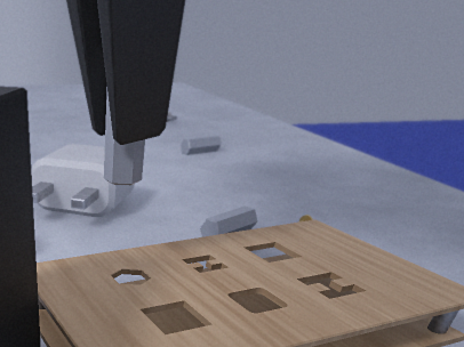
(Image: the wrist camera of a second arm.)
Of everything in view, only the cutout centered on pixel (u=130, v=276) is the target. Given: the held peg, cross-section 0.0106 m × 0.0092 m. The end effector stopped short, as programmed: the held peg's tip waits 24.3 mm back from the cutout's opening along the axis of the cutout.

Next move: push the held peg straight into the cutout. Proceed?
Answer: No. Shift the held peg 4.3 mm to the right and 8.1 mm nearer to the camera. Then push it straight in.

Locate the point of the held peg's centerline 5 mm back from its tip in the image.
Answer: (123, 160)

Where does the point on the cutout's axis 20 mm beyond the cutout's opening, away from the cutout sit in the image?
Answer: (136, 206)

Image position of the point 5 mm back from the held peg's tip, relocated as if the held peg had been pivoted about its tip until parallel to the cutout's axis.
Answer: (123, 160)

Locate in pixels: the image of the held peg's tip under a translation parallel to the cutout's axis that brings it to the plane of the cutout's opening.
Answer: (117, 264)
